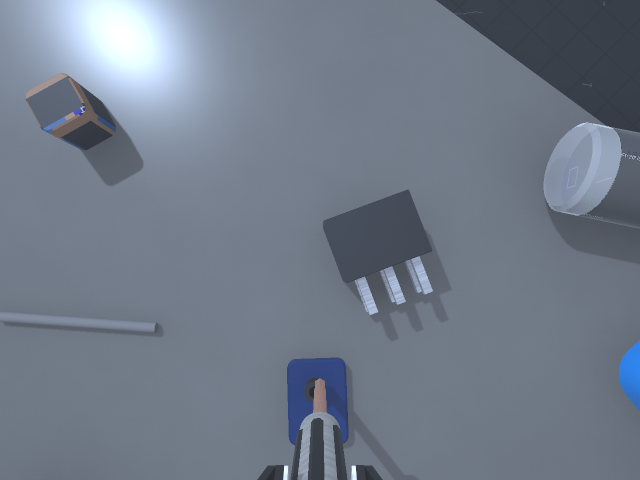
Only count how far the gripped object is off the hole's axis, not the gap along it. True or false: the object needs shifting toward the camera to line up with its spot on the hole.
False
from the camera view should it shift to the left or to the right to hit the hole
to the left
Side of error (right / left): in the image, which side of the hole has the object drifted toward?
Right
